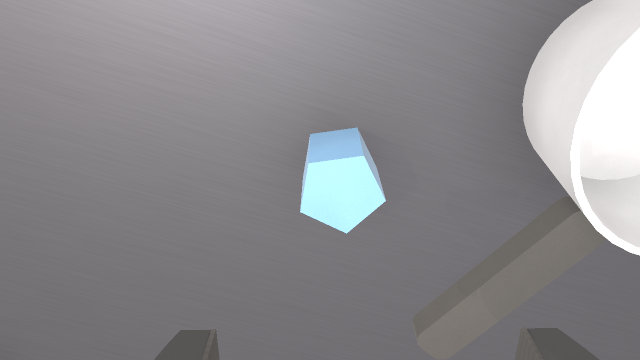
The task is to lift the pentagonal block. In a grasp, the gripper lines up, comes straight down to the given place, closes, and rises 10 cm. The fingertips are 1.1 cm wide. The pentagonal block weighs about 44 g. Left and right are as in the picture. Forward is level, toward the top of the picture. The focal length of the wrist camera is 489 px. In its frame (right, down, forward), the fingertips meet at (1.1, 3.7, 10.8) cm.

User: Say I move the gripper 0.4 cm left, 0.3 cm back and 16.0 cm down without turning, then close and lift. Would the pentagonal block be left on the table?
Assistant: No.

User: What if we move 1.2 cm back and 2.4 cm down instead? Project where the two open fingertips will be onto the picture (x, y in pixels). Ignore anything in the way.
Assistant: (238, 319) and (478, 318)

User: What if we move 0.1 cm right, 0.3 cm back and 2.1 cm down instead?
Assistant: (237, 299) and (489, 298)
